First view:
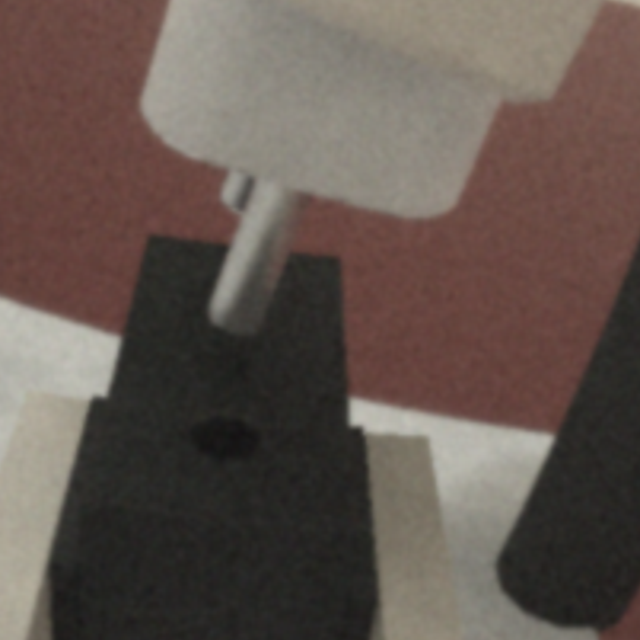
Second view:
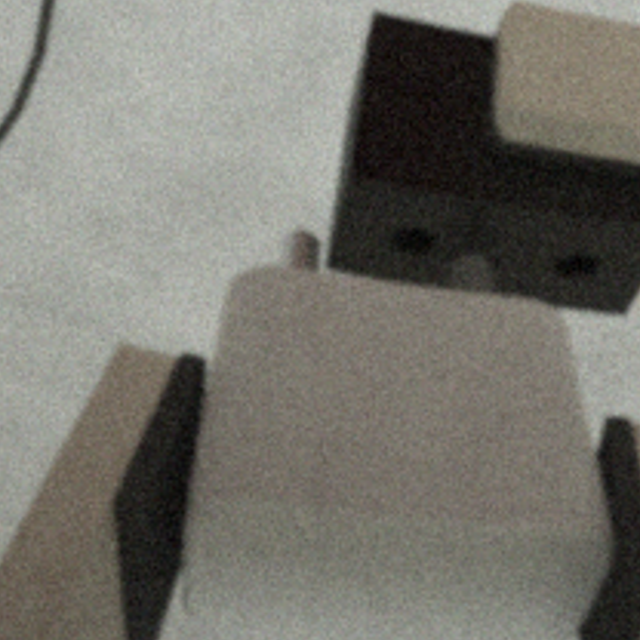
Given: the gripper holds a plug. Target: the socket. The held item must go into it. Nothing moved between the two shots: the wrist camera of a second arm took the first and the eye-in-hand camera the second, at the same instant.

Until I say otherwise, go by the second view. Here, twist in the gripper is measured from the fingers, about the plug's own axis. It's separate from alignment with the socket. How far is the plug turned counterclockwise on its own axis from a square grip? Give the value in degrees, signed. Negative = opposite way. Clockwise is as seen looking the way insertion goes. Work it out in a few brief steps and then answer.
Across its tip, its midline runs from (283, 238) to (489, 268)
Square in the fingers, that would run from (282, 244) to (490, 262)
So it's rolled about 5° clockwise
So: -5

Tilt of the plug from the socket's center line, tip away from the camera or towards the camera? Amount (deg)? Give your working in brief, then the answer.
If it were straight, the plug would be seen about 53° from end-on
It's seen about 41° from end-on
Its rear end leans 53 - 41 = 12° towards the camera, so its tip points away from the camera
So: away, 12°

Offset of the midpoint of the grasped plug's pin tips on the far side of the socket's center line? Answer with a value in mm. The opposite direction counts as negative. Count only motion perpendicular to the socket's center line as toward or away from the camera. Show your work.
The second view: tip at (387, 255), socket at (496, 257)
The first view: tip at (236, 258), socket at (233, 359)
Let g be the gap along the axis, d the offset away from the second view's camera, and s the offset to the right in the second view
s ≈ -12.2 mm
In the second view it looks 0.1 mm out along the axis: 0.79 g + 0.61 d + 0.04 s = 0.1
In the first view it looks -0.6 mm across the axis (right is positive): -0.98 d + 0.19 s = -0.6
Solving: g = 2.1 mm, d = -1.8 mm
So: -1.8

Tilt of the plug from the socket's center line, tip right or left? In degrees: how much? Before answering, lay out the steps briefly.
Tip at (387, 255)
30 mm back along its center line: (388, 461)
If it were straight, that would be at (367, 491)
The difference has a component of 22.6 px right
At about 11.06 px/mm, that's 22.6 / 11.06 = 2.0 mm
Its rear end leans asin(2.0 / 30) = 4° that way, so its tip points left
So: left, 4°
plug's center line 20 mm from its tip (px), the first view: (308, 64)
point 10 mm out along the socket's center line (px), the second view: (496, 327)
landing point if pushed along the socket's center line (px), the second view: (388, 241)
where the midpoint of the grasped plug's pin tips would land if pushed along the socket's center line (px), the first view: (235, 277)

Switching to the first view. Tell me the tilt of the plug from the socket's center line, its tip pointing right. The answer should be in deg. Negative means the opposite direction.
-12

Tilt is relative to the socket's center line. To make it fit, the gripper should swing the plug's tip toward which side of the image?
Right
